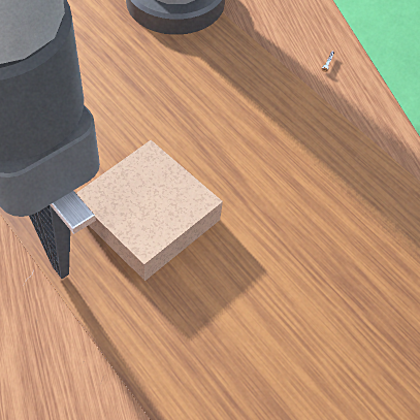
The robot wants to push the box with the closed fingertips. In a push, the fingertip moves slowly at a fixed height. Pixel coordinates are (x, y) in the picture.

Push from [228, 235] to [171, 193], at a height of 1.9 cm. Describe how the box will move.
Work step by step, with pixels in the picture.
In the picture, it goes mostly left.
The center of mass is at [148, 207]. Projected to the push's height, it's at [147, 202].
The push's line passes above the center of mass.
Pushing left, above the center of mass, turns it counterclockwise.
Answer: It slides, and turns counterclockwise by about 20° (seen from above).
